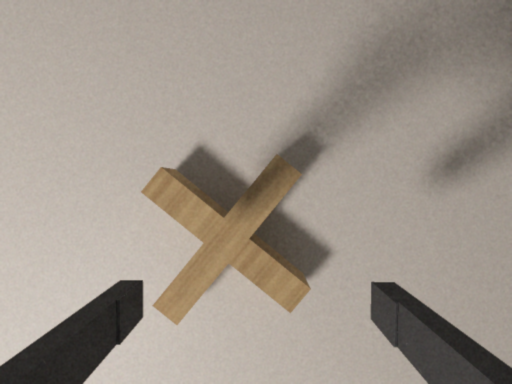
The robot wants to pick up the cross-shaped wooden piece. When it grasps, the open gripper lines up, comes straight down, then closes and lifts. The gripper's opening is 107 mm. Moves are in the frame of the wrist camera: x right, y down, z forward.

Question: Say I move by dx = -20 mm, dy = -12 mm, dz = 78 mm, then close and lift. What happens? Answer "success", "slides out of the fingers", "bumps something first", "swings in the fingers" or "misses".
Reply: success

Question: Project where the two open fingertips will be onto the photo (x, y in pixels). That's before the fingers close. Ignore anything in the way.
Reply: [160, 241] and [299, 242]
